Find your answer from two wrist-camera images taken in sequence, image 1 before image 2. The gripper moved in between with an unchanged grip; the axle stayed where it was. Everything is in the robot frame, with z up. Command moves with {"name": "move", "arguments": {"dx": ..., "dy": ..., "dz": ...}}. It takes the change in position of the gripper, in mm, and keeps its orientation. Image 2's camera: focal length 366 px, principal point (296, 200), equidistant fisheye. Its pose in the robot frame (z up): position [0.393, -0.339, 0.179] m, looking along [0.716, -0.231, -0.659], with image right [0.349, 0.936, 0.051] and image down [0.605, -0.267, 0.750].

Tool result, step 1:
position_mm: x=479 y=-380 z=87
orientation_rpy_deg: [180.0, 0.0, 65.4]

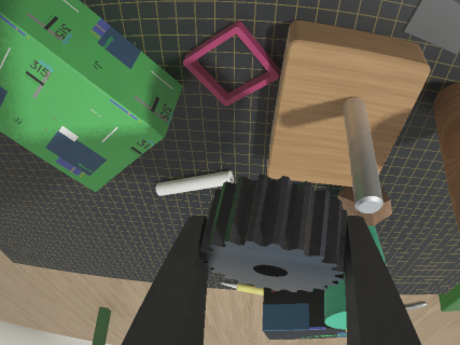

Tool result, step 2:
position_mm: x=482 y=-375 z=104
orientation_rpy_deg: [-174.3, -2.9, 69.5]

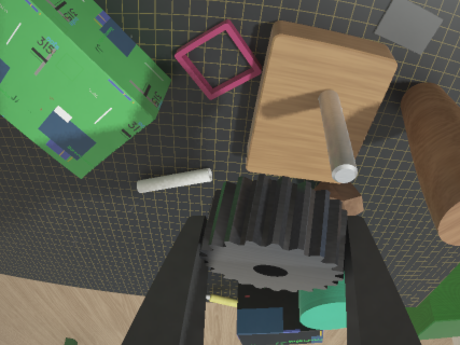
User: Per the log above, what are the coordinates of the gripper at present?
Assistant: x=482 y=-375 z=104
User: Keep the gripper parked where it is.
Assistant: {"name": "move", "arguments": {"dx": 0, "dy": 0, "dz": 0}}
